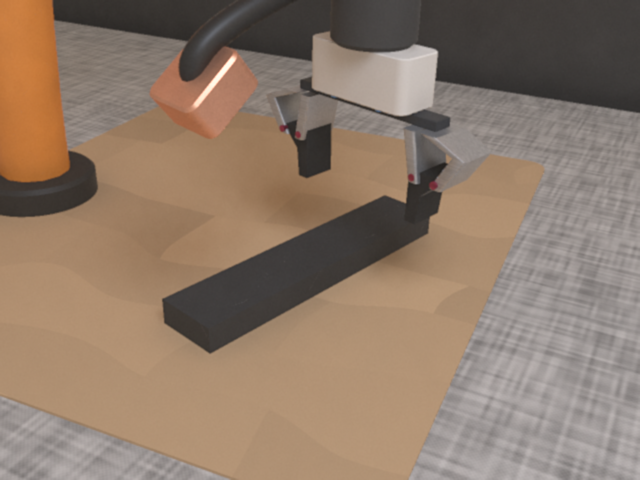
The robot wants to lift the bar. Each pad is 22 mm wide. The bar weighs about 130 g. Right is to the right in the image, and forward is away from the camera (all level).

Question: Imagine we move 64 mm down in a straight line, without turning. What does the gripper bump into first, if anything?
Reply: The bar
